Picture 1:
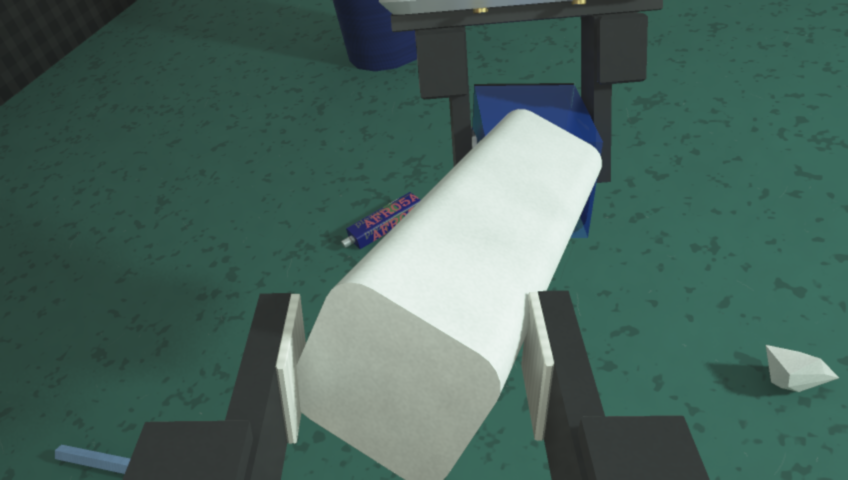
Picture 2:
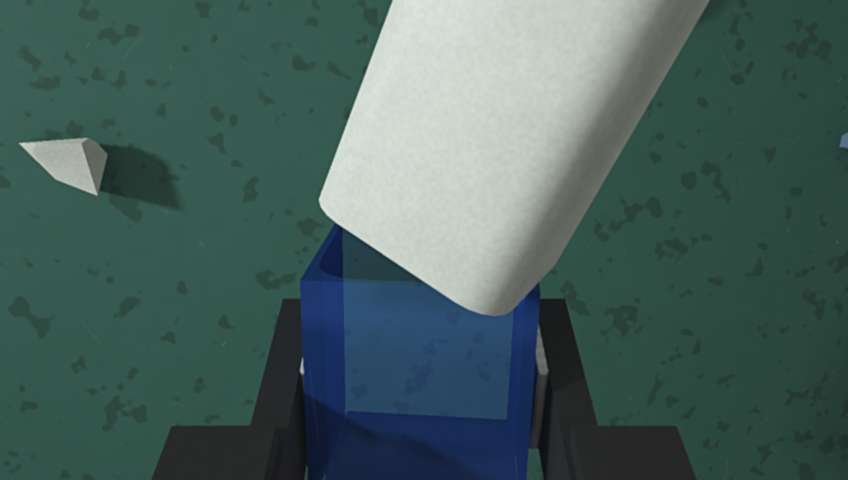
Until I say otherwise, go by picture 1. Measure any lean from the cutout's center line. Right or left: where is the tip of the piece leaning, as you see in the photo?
right
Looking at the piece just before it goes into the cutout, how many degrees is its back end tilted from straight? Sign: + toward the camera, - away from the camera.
+17°
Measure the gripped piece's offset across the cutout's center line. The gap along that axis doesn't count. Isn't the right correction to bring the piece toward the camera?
No
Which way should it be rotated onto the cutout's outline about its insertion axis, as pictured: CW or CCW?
CCW
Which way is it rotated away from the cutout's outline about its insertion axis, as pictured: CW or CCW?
CW
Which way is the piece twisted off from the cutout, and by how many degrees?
Clockwise, 23°
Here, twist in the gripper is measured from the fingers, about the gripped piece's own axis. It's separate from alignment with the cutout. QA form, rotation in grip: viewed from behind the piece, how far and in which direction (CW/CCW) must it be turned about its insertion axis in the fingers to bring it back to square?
24° CCW
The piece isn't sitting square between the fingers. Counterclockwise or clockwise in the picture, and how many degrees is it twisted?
Clockwise, 24°
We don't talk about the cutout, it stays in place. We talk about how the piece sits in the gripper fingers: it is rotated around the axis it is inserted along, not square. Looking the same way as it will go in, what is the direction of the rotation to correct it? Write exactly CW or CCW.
CCW
